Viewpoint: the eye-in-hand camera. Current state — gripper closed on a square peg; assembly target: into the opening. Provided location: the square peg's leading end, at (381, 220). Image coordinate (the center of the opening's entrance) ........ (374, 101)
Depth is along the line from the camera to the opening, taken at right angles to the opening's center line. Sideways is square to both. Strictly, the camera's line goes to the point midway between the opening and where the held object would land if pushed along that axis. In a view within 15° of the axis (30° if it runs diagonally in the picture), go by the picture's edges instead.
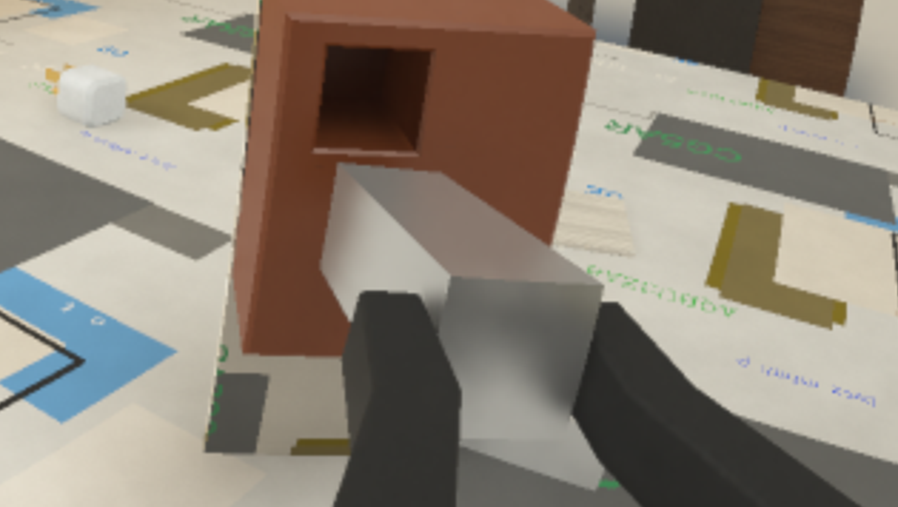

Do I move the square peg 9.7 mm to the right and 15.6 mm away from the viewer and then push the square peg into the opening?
No. That move goes the wrong way. Tilt the square peg's tail end 6° to the left and 11° away from the viewer, pivoting on its tip. Turn it 3° anticlockwise, as seen from its tail end. Shift the square peg 9.7 mm to the right and 15.6 mm toward the viewer. Then slide it straight in.

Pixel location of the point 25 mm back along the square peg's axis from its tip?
(415, 257)

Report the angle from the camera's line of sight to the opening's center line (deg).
23

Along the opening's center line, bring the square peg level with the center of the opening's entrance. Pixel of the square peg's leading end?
(365, 186)

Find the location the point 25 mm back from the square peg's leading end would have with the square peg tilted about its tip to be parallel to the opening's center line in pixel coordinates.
(411, 287)

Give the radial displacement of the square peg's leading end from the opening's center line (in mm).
18.3
